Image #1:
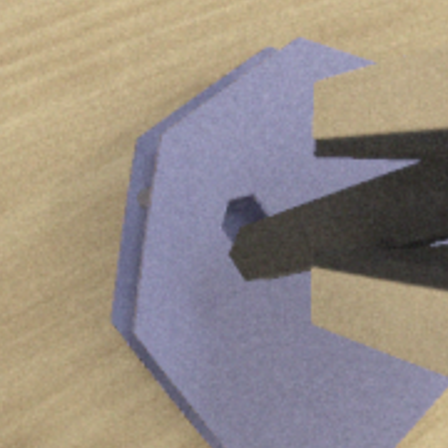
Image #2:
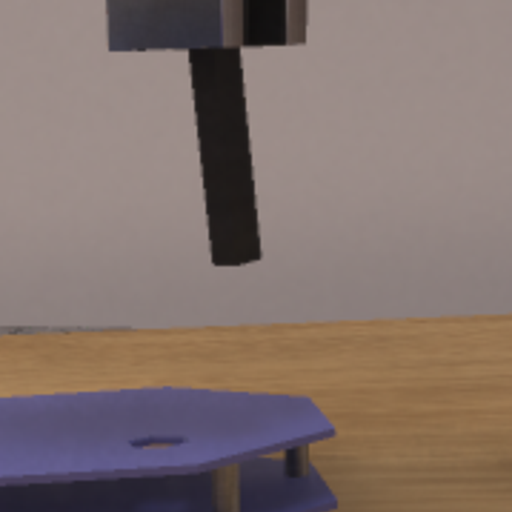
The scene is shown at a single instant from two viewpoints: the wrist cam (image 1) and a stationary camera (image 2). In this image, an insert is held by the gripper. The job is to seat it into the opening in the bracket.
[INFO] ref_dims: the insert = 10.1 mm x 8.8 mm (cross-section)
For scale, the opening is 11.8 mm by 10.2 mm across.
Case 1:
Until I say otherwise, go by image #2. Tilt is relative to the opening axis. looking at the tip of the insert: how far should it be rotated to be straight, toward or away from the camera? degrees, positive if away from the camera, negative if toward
-11°
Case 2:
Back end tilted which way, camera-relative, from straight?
Toward the camera.
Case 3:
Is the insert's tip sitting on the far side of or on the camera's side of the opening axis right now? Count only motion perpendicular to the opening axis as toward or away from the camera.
camera's side
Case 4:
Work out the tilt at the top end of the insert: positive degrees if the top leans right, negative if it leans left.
-4°
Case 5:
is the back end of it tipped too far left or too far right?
left
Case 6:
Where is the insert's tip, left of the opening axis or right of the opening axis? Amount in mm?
right, 15.9 mm
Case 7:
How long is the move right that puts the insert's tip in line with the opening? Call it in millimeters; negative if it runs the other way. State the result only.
-15.9
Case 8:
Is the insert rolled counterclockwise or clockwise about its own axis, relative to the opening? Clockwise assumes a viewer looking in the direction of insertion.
clockwise
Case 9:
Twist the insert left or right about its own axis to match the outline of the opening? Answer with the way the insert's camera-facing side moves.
right
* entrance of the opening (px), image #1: (246, 221)
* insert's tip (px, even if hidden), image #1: (255, 253)
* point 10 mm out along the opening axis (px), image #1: (270, 223)
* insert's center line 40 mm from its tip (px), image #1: (398, 212)
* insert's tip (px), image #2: (236, 259)
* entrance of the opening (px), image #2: (158, 441)
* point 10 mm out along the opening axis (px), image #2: (155, 388)
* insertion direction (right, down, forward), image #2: [0.08, 0.98, 0.20]
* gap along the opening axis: 33.6 mm
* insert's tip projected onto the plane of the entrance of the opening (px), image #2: (245, 442)
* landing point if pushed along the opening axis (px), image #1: (175, 242)
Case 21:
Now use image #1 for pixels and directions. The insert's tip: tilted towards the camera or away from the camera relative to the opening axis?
away
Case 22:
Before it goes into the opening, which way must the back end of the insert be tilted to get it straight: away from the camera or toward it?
The back end must be tilted 4° away from the camera.
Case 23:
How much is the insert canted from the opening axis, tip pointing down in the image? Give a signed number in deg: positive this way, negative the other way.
11
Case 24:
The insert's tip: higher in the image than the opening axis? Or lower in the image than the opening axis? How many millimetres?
lower, 5.7 mm
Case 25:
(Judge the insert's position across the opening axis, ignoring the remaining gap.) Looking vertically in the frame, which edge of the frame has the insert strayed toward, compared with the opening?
The bottom edge
